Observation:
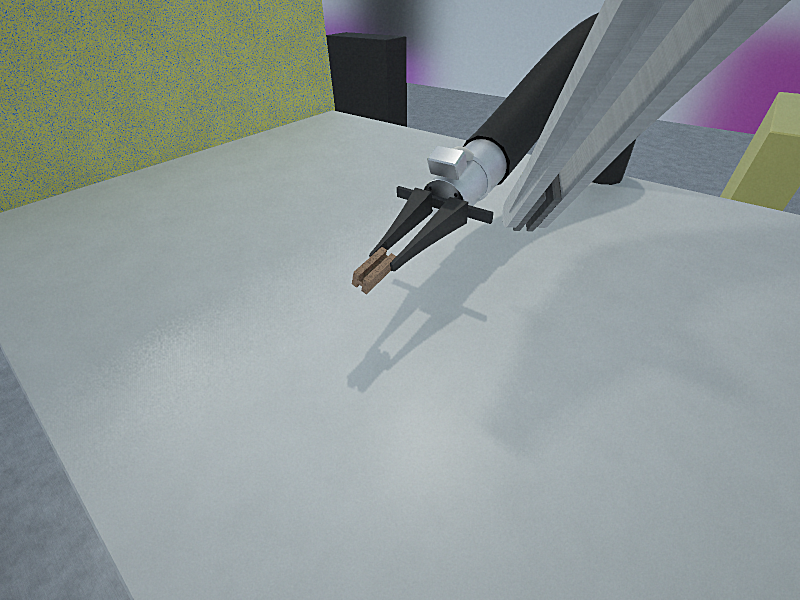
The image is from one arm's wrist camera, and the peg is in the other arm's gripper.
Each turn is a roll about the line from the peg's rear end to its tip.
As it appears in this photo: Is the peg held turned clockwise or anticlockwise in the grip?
Clockwise
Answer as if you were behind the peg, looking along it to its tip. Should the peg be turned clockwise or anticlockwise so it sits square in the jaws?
Clockwise
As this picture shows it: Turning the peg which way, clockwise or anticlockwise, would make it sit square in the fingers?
Anticlockwise
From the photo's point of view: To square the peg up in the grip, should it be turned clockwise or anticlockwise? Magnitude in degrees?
Anticlockwise, 17°
